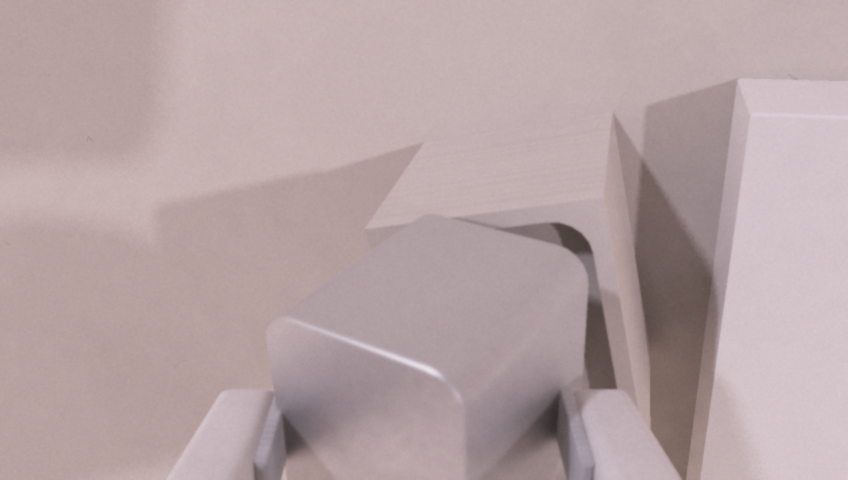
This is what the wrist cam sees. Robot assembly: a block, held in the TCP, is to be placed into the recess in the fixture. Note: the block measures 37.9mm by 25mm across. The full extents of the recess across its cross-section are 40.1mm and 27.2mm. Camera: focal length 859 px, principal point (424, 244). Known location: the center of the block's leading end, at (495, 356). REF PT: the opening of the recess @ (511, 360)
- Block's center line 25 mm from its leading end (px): (385, 469)
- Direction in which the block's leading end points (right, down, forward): [0.55, -0.41, 0.73]
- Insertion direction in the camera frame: [0.22, -0.43, 0.87]
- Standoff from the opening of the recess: 5.0 mm
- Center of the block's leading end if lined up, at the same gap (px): (506, 381)
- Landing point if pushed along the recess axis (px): (500, 336)
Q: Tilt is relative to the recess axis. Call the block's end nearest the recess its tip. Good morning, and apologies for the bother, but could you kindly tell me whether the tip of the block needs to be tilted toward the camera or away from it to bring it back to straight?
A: Away
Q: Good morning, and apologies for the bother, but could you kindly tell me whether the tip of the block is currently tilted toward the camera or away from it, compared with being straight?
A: Toward
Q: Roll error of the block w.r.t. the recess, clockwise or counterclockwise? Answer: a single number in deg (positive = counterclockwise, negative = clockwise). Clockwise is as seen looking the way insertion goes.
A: -12.5
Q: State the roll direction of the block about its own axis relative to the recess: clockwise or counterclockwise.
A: Clockwise
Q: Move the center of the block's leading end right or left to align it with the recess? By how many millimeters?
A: Right, 2.3 mm
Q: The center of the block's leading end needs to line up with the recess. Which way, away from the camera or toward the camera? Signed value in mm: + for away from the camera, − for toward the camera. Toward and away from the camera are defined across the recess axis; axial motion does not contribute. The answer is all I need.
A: 3.4
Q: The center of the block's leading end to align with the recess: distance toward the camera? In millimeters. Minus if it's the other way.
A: -3.4
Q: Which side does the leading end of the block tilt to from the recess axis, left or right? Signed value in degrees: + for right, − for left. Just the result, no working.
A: 19.6
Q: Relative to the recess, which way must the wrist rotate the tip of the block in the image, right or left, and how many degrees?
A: Left, 19.6 degrees
